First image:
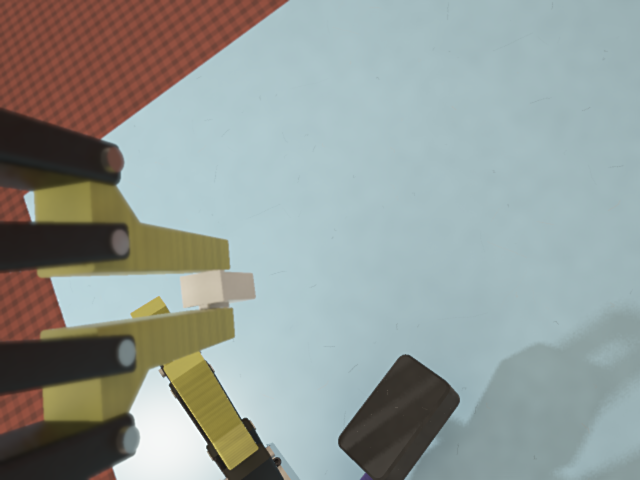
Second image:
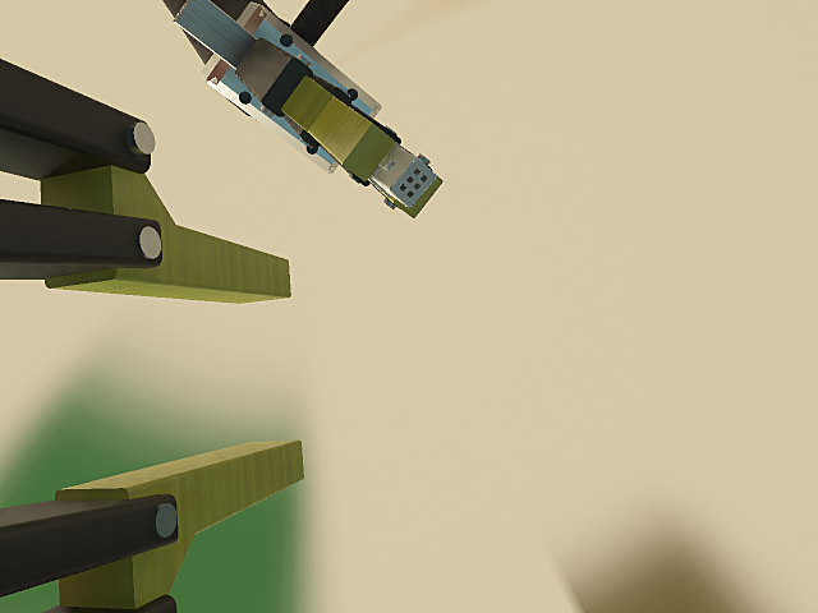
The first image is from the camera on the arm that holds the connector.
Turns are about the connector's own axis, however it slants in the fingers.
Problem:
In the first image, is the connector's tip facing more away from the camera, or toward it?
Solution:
away
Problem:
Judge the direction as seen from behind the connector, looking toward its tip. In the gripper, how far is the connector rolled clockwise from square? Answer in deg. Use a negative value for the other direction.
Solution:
-5
